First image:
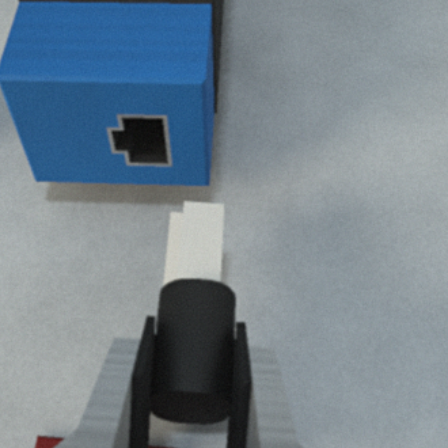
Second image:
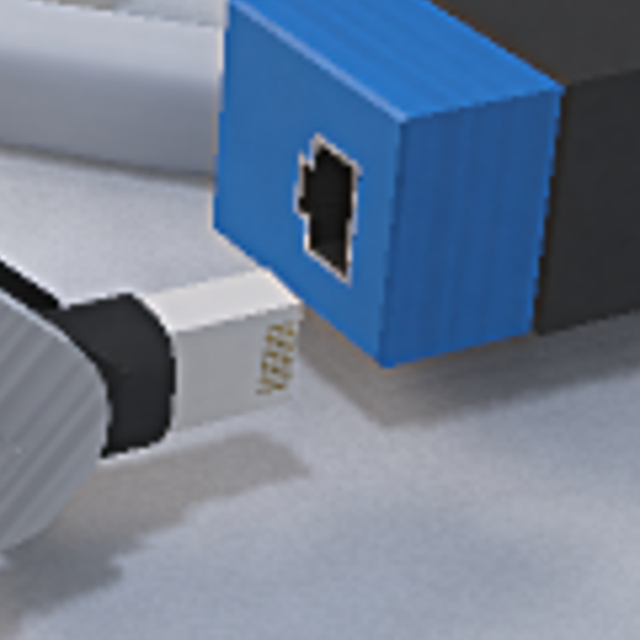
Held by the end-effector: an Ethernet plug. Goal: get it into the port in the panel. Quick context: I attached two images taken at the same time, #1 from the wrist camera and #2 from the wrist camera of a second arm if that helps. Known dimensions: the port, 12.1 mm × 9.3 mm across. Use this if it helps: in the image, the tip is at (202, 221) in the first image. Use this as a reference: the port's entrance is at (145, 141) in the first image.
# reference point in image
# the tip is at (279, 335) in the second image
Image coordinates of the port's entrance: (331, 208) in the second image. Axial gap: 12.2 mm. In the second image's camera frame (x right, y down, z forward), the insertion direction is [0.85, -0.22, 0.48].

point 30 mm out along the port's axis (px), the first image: (125, 292)
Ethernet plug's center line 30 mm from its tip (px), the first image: (191, 389)
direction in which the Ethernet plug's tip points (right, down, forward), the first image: [0.05, -0.82, 0.57]
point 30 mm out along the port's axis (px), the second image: (68, 266)
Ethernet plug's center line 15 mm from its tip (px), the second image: (144, 368)
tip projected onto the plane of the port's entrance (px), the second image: (383, 310)
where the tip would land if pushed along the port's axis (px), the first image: (206, 165)
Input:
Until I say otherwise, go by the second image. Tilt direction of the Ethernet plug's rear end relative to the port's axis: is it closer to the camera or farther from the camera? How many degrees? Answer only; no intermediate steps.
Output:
0°
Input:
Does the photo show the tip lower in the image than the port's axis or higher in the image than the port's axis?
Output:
lower
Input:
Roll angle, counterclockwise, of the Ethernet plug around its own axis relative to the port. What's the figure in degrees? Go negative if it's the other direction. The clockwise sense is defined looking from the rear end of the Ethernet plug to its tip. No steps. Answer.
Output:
-4
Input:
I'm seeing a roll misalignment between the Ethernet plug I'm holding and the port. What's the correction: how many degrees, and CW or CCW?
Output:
4° CCW
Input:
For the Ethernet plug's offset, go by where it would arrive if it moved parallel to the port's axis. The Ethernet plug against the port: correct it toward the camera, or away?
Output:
away
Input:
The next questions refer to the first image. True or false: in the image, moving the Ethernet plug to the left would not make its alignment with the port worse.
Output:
True
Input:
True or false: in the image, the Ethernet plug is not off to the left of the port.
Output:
True
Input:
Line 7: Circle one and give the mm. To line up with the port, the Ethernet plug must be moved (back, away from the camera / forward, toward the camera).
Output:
Forward, toward the camera, 5.0 mm
